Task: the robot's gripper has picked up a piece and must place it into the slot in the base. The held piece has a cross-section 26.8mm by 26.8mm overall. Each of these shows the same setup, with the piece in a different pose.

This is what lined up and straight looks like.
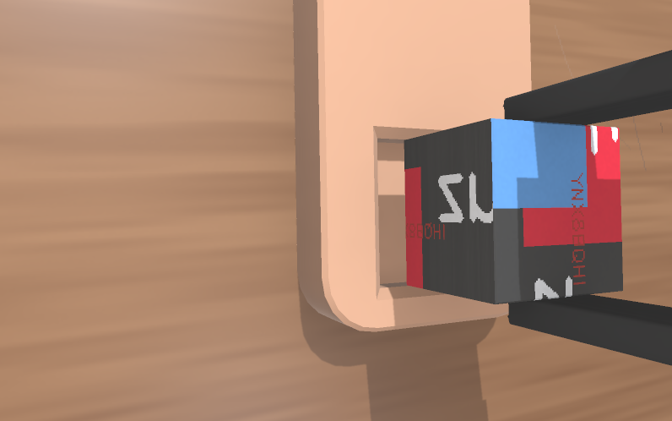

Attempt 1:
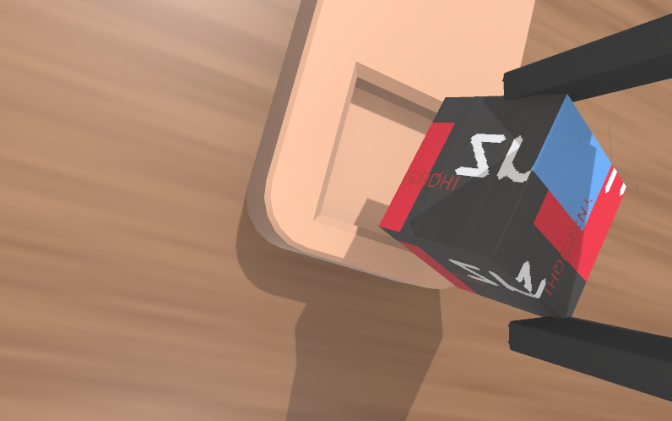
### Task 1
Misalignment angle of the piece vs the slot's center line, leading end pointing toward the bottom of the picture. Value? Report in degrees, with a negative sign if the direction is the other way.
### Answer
-11
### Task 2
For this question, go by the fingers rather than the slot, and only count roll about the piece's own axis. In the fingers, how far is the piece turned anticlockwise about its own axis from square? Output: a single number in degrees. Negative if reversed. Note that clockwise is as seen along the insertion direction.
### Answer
-29
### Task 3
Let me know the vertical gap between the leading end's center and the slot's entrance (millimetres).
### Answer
11.1

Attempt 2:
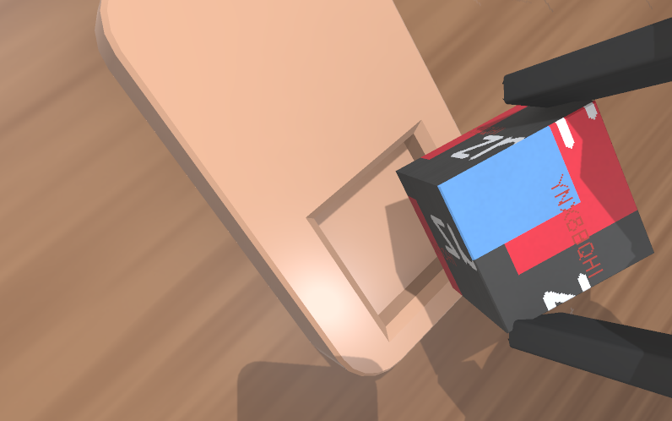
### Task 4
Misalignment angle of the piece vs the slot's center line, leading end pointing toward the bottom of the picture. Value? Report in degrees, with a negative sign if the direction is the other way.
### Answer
-8
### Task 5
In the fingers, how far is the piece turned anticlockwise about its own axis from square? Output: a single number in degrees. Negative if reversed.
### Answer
28
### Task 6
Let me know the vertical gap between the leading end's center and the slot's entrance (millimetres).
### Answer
11.8

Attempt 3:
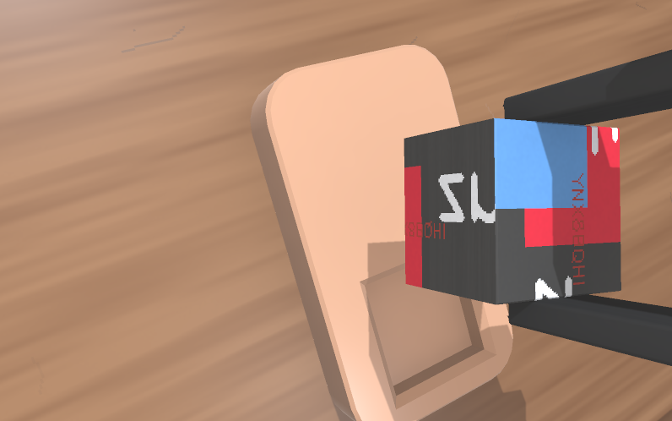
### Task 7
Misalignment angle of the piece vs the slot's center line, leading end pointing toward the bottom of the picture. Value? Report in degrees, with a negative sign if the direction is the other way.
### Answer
-1
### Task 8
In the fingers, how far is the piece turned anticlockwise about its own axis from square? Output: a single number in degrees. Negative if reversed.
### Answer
0
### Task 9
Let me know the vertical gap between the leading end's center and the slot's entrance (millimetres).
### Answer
28.3

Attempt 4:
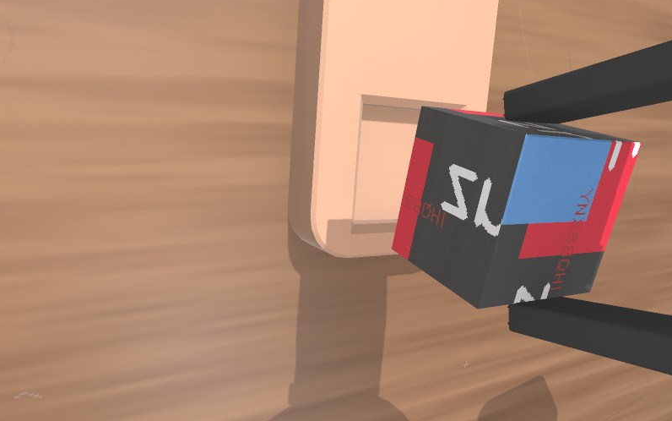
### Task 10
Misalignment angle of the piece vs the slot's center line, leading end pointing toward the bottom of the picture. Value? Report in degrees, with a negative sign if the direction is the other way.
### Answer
-10
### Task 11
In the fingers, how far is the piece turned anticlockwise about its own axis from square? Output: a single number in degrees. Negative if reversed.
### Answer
0
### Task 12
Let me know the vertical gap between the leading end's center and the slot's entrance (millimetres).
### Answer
29.6

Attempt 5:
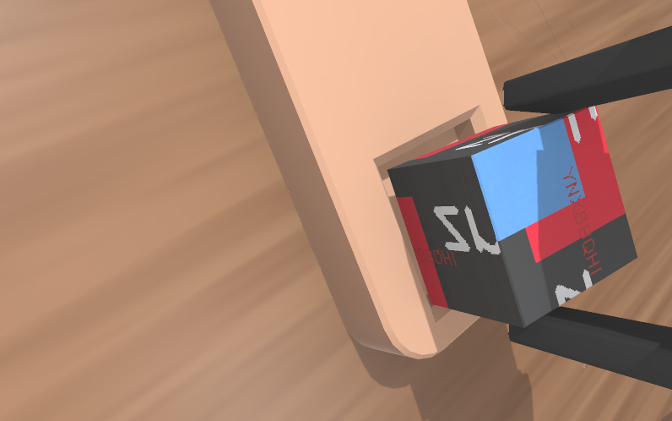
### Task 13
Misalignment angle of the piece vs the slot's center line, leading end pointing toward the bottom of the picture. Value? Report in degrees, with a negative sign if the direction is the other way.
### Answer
-3
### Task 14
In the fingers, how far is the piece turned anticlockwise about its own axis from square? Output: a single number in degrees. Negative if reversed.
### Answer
20
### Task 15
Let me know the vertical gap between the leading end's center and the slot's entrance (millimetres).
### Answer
2.7

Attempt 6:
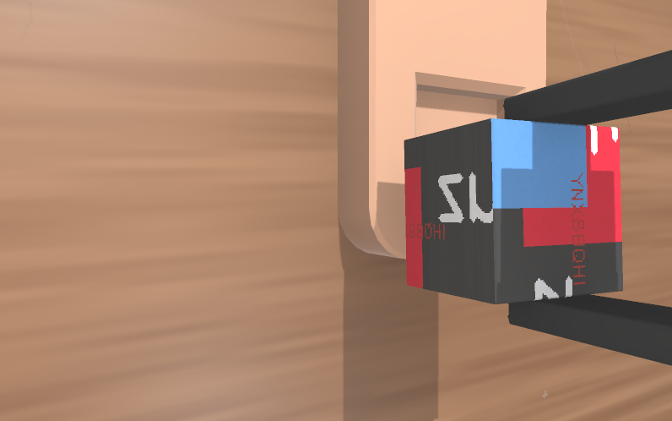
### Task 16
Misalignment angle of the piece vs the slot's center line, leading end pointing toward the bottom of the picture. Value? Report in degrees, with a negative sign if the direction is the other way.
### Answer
2
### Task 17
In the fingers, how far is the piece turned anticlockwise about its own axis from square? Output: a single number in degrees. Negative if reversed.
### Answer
0
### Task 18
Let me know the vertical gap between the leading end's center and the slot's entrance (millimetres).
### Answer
10.5
